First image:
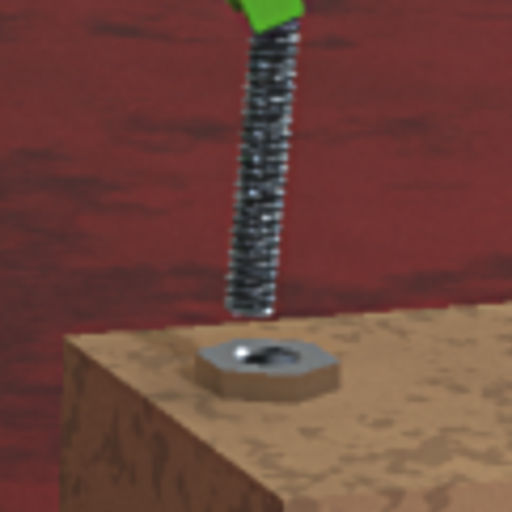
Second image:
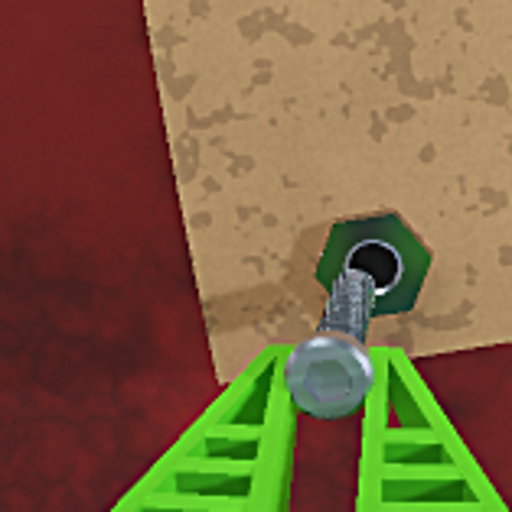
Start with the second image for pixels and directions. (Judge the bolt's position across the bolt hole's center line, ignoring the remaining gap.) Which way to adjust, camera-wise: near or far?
Near.

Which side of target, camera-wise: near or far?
Far.

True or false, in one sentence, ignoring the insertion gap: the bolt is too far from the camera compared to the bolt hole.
True, it is too far from the camera.

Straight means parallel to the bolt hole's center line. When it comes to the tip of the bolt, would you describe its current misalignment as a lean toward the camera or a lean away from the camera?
Away

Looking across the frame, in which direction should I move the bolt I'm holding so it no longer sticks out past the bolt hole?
To the right.

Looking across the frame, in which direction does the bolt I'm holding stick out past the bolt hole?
To the left.

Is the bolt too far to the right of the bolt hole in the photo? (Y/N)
N
